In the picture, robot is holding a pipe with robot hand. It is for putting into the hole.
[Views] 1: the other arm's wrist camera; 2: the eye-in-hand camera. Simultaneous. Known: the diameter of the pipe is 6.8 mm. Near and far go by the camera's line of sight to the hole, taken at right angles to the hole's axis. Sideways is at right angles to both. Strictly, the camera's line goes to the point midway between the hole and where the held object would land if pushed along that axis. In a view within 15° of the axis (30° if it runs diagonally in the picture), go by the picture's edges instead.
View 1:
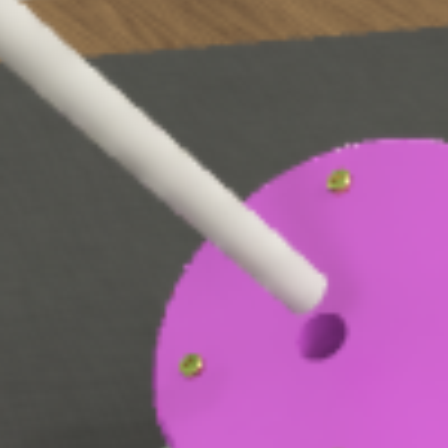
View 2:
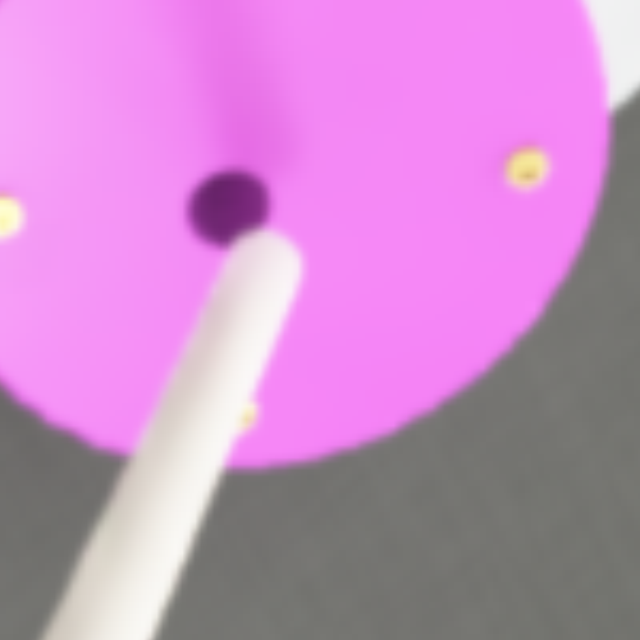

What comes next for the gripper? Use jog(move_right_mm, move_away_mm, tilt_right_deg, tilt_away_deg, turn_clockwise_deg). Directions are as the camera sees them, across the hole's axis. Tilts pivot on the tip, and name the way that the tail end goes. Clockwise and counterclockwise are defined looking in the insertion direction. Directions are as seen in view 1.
jog(-1.8, 1.0, 12, -15, 0)
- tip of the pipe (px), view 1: [308, 294]
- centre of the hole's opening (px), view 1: [321, 336]
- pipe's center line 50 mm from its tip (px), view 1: [61, 77]
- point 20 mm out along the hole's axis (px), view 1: [269, 262]
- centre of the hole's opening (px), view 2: [228, 209]
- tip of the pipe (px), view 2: [263, 267]
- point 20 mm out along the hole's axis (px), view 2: [252, 321]
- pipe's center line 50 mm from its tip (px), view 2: [151, 518]
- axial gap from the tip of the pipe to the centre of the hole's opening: 10.7 mm
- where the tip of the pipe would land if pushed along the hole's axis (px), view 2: [250, 208]
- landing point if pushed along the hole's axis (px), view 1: [334, 333]
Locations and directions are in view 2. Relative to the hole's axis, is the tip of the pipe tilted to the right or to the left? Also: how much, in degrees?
right, 14°
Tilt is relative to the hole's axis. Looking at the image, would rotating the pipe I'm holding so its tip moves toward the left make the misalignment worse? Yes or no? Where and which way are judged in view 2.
No
